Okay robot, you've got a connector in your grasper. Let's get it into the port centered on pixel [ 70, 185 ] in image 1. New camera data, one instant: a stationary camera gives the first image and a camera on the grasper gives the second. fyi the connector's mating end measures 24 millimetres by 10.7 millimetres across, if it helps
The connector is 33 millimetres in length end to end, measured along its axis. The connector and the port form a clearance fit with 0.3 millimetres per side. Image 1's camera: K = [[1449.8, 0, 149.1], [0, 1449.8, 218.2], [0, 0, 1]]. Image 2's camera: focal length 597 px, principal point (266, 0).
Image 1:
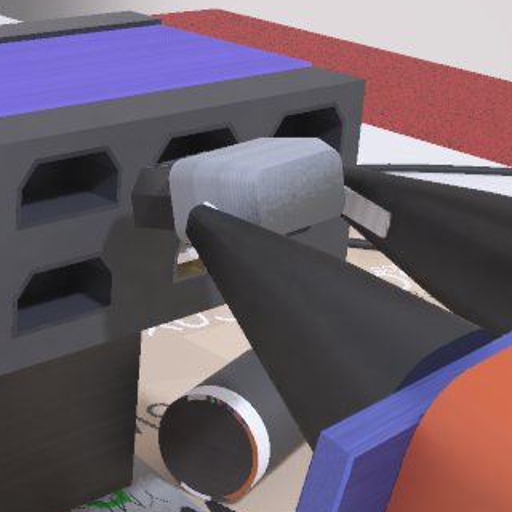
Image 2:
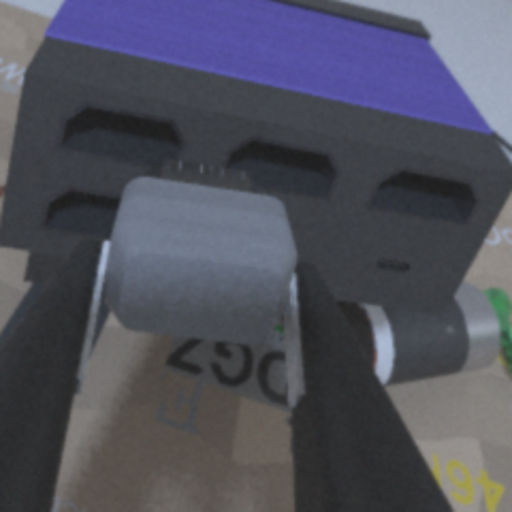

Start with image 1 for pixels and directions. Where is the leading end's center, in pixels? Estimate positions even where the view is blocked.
(176, 186)

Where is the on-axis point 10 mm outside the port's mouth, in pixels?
(105, 198)

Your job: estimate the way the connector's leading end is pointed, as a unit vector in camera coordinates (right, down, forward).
[-0.66, -0.05, 0.75]

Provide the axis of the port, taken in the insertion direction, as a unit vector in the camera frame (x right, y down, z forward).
[-0.69, -0.27, 0.67]

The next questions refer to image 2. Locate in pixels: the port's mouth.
(124, 137)

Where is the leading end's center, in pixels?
(201, 189)

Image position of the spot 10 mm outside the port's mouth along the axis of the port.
(116, 167)

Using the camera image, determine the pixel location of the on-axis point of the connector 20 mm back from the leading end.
(200, 247)

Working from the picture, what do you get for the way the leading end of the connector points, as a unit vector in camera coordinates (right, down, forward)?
[-0.11, -0.17, 0.98]

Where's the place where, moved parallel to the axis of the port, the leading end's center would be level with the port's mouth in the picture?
(202, 152)

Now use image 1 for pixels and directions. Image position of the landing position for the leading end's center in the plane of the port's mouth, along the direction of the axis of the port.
(134, 171)

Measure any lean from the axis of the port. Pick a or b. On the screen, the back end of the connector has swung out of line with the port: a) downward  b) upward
b

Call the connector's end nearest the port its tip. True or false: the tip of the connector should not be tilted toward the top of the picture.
False

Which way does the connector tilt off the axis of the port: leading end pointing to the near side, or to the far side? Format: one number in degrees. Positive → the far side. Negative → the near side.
7

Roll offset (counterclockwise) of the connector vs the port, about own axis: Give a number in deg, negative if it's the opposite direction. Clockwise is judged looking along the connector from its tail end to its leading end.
3

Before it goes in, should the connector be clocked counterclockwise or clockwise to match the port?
clockwise

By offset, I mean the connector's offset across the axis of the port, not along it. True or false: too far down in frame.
False

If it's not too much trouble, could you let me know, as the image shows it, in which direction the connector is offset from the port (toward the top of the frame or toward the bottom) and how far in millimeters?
Toward the top of the frame, 6.9 mm

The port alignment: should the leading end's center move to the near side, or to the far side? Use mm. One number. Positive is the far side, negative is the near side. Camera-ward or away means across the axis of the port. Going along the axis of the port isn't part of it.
-15.5

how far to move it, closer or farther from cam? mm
closer, 15.5 mm

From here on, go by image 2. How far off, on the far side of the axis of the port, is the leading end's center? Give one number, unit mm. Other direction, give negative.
1.9

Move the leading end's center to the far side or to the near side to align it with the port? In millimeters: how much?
1.9 mm to the near side

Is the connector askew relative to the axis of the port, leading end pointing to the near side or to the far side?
far side

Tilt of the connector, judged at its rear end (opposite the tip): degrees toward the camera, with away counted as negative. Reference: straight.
13°
